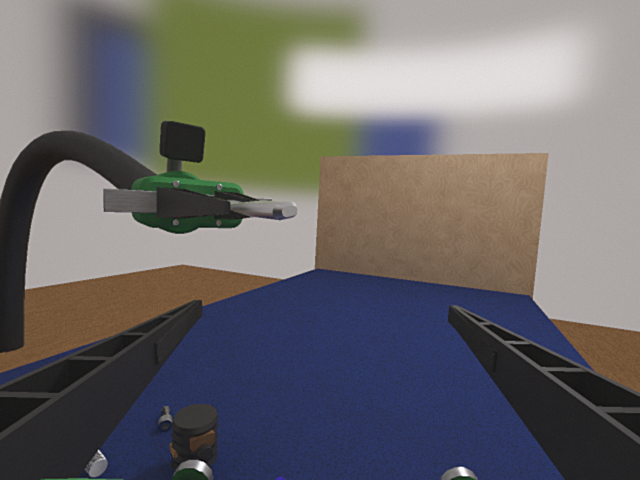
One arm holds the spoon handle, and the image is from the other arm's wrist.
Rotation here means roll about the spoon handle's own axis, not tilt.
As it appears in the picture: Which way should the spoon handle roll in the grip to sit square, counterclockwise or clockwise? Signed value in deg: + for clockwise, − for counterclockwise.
11

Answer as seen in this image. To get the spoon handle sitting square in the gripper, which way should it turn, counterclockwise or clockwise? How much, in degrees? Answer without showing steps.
Clockwise, 11°

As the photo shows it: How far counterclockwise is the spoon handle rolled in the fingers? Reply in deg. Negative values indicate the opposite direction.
11

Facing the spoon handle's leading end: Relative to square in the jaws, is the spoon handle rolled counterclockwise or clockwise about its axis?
Counterclockwise
